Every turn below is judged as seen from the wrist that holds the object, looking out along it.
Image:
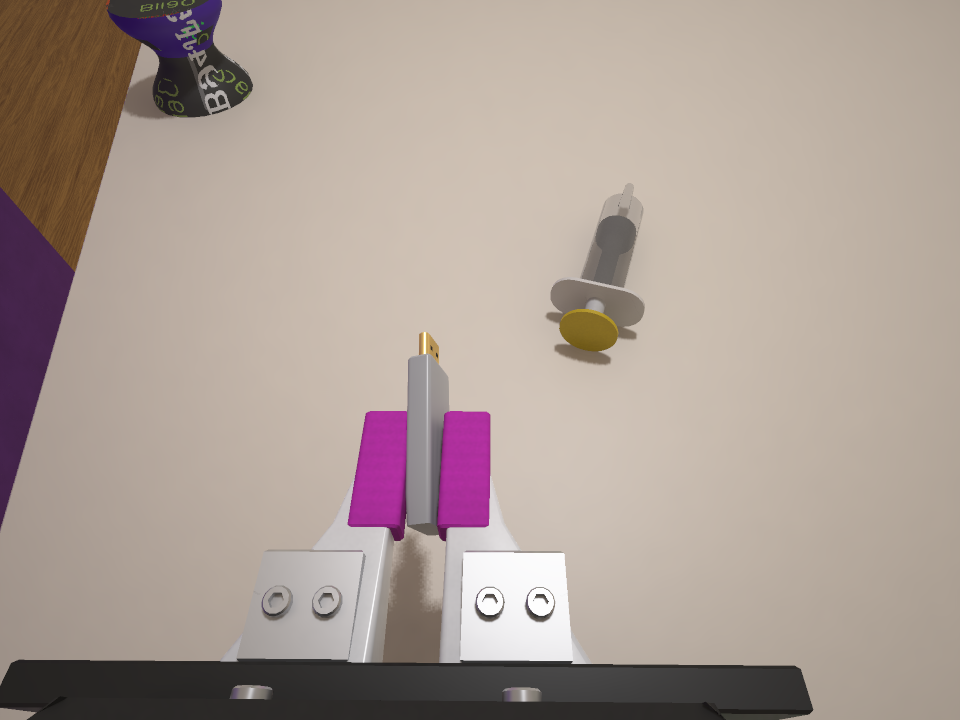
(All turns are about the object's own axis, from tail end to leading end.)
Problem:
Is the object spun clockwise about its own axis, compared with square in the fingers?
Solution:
no
